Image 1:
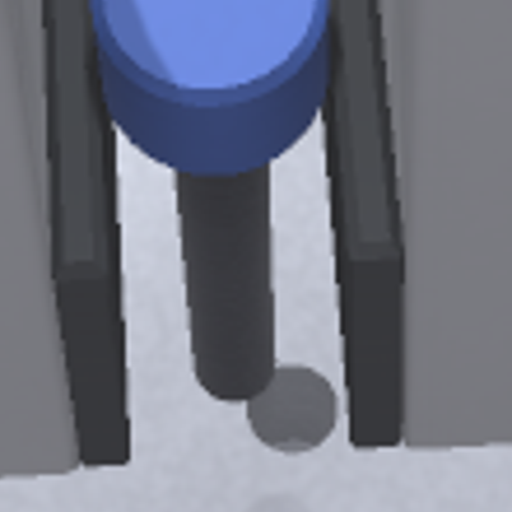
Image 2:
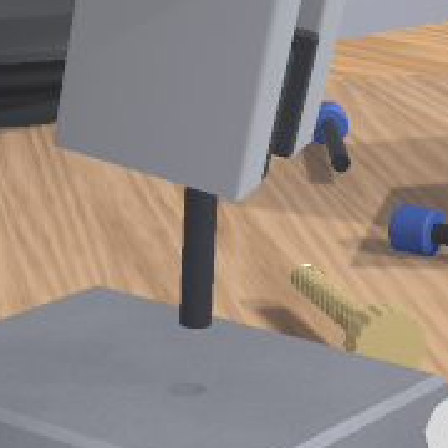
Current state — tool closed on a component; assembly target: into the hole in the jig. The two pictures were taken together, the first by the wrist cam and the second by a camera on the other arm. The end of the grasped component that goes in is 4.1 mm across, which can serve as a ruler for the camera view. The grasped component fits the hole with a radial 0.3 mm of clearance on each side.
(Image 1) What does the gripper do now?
Swing the component's upper end 3 deg to the near side, pivoting on its tip. Shift the component 2.8 mm right. Then guide it straight in.
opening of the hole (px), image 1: (292, 408)
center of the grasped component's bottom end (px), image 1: (234, 363)
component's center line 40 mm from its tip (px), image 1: (210, 13)
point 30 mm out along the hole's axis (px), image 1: (289, 217)
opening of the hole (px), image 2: (186, 389)
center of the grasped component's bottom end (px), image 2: (195, 323)
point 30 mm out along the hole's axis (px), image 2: (184, 158)
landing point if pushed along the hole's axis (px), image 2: (195, 381)
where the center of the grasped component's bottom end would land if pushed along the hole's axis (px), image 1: (237, 407)
